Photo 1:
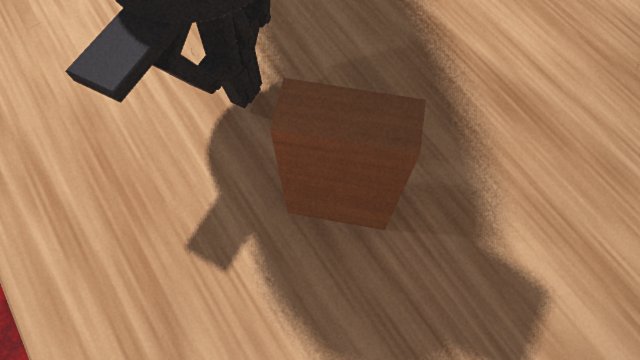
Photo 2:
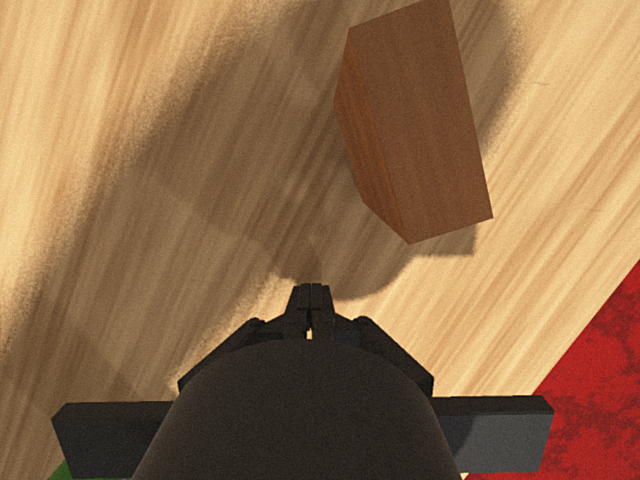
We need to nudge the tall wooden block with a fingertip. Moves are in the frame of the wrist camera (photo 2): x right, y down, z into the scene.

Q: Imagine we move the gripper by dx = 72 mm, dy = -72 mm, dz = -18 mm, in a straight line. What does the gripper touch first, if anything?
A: The tall wooden block

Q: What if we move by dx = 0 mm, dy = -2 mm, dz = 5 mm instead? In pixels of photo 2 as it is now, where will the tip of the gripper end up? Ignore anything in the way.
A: (311, 287)

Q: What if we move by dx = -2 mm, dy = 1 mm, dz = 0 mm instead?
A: (308, 296)

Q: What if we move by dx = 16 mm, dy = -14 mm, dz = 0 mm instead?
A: (343, 265)
